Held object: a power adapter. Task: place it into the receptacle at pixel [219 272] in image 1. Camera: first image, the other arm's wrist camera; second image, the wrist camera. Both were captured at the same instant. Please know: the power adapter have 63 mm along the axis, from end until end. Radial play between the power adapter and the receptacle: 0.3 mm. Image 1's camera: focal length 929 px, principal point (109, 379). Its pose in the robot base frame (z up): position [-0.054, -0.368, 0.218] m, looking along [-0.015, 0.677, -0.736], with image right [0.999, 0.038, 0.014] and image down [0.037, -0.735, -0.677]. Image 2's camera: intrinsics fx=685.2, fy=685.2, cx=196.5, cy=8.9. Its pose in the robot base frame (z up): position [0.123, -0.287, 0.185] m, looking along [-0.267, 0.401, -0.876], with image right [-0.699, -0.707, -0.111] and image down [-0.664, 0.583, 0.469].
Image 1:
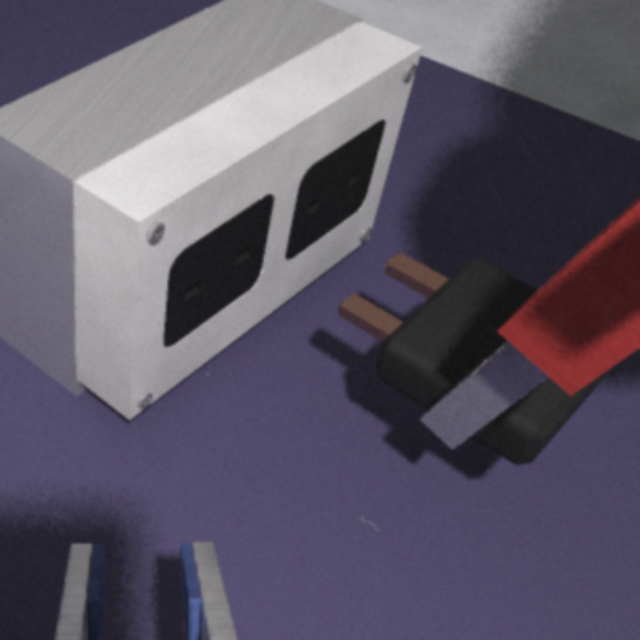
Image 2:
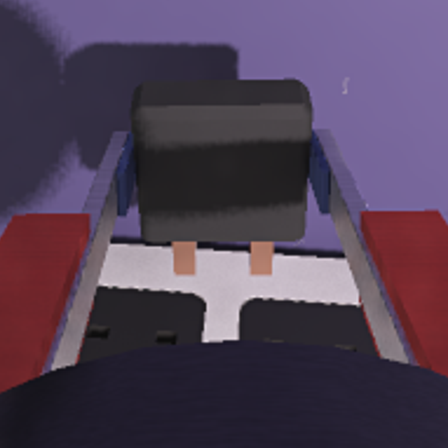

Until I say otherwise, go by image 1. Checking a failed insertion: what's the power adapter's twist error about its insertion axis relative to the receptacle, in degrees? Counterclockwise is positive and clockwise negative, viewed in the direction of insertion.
5.5°

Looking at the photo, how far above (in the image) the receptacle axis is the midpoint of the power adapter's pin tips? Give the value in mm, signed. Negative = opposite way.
19

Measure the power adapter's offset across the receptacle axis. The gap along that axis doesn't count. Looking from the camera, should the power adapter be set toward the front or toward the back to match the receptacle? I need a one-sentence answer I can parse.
It should be set toward the front.

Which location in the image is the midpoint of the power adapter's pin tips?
(367, 282)

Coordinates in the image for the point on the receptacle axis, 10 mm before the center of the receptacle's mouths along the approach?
(246, 289)

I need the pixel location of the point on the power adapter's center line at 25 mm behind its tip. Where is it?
(445, 326)

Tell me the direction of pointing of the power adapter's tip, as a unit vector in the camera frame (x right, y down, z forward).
[-0.70, -0.53, 0.47]

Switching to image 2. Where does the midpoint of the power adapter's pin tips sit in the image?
(223, 271)

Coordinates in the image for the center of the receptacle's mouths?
(309, 349)

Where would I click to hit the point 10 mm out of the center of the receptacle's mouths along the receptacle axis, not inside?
(311, 327)

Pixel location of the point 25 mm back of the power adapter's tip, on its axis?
(222, 207)

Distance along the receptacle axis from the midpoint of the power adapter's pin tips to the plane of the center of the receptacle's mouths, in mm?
32 mm

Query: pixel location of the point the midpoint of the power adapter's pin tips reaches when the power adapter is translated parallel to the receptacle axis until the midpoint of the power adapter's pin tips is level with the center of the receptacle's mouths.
(223, 343)

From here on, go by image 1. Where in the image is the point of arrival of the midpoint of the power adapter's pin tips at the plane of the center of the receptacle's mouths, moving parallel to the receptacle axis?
(277, 230)
